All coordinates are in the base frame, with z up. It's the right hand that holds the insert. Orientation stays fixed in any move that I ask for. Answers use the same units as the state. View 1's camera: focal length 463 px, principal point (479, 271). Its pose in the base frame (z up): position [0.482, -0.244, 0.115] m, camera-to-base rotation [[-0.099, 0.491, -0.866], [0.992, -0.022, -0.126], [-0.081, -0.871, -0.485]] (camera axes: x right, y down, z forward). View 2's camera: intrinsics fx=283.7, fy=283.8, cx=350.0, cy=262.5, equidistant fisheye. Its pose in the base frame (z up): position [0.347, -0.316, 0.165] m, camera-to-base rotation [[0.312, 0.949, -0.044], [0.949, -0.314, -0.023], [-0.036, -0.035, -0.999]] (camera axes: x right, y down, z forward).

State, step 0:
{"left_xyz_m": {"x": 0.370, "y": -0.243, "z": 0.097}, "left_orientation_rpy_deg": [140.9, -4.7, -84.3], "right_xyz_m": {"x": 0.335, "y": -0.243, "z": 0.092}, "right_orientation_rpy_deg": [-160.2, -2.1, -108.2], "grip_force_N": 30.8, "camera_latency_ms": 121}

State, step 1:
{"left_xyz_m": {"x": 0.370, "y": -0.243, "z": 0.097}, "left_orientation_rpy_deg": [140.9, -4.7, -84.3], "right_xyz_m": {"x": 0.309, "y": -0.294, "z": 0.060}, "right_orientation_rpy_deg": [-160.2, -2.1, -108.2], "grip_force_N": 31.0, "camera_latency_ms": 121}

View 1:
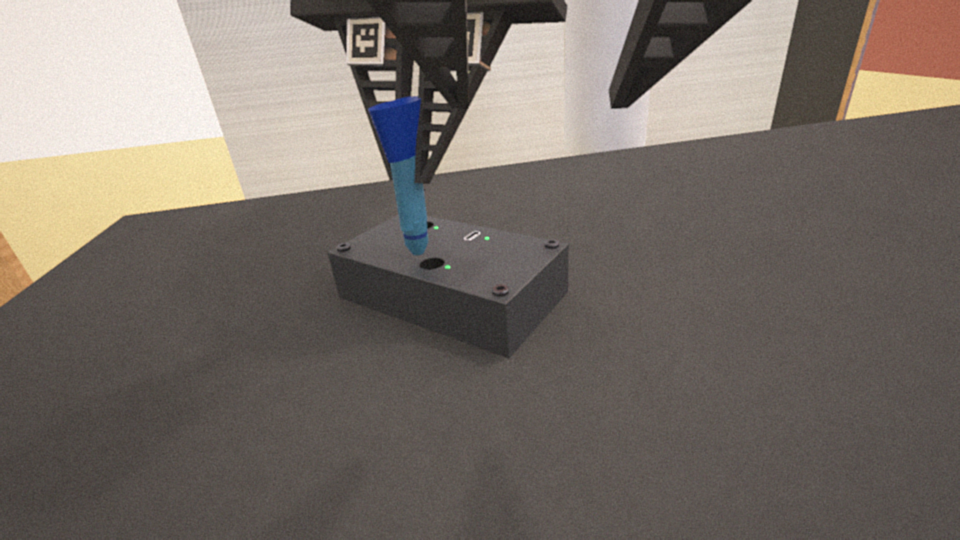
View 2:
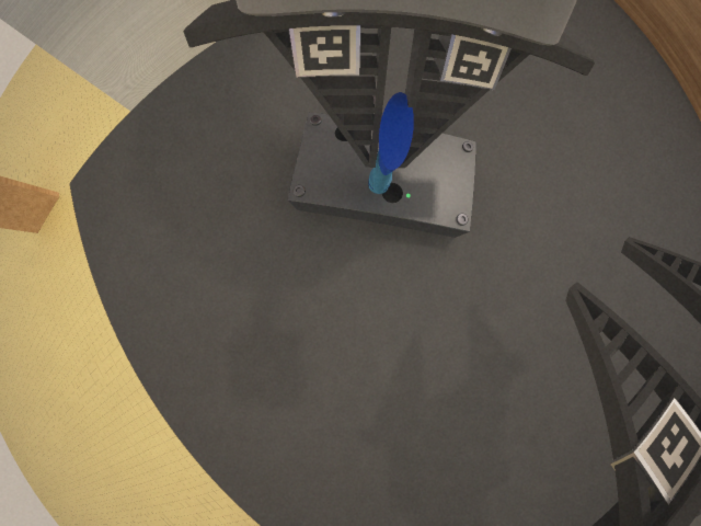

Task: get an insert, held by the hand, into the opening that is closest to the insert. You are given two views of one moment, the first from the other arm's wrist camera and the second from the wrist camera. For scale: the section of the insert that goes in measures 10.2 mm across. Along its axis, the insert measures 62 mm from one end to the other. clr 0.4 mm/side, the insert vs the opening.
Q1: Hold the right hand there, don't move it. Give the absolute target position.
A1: {"x": 0.309, "y": -0.294, "z": 0.060}

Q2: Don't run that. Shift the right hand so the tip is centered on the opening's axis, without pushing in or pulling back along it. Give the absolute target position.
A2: {"x": 0.314, "y": -0.287, "z": 0.060}
